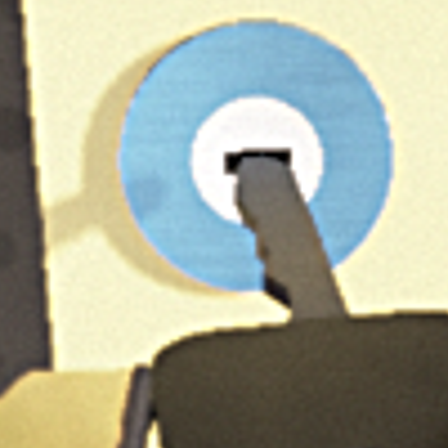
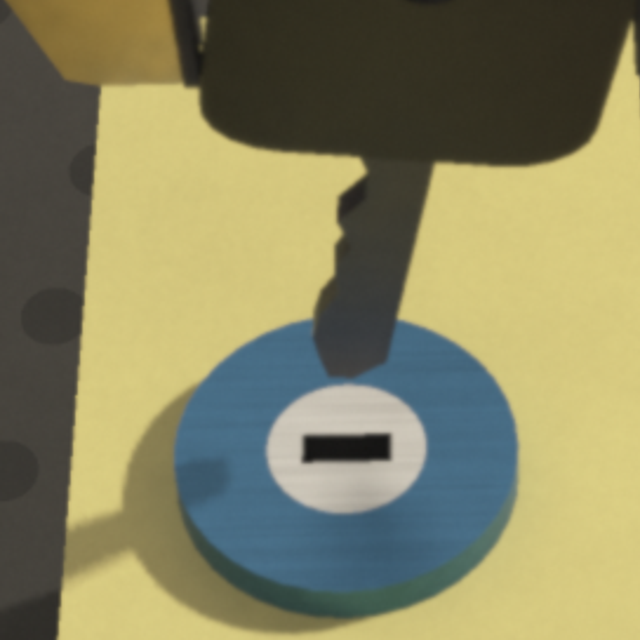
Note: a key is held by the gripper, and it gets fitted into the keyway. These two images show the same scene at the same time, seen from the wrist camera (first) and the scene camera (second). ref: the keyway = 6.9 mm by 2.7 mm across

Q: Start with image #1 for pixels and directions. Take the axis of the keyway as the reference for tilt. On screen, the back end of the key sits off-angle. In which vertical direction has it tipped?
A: Down

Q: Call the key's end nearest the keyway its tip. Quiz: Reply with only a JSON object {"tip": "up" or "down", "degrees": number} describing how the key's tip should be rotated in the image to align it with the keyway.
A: {"tip": "down", "degrees": 10}

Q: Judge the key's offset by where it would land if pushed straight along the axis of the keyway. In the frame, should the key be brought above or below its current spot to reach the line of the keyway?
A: Below

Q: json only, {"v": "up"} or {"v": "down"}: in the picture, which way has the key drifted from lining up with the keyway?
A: {"v": "up"}

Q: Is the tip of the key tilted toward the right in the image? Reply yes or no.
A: no
